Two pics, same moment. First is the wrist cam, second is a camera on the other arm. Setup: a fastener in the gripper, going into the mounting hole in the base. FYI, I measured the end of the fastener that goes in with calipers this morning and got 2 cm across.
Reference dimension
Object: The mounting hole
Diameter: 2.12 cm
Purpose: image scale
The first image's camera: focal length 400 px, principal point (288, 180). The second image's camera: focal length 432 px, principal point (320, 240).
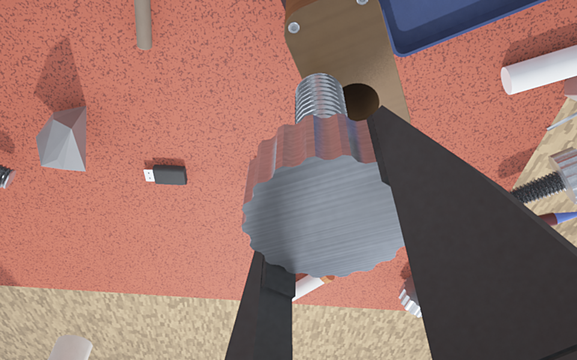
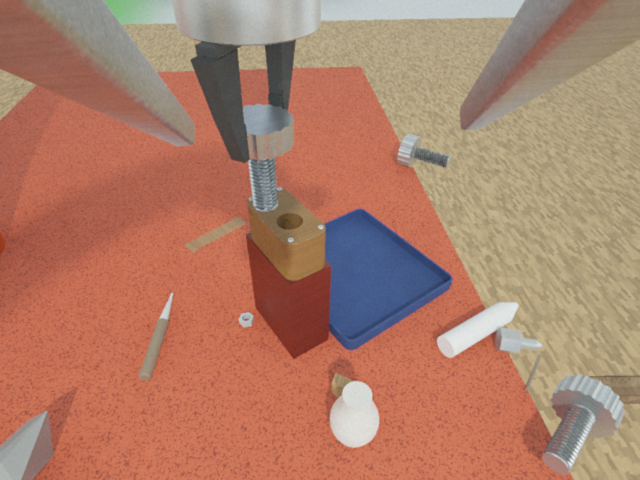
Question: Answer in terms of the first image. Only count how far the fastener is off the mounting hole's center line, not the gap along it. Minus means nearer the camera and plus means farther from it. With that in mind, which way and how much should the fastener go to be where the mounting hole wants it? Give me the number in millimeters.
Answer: +14 mm

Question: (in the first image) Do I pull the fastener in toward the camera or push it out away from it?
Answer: Push it out away from the camera, 14 mm.

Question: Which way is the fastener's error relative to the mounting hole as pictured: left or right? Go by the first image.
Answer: Left

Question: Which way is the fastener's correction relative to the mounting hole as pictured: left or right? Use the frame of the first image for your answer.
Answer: Right

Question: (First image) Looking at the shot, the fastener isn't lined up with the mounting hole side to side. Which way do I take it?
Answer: Right
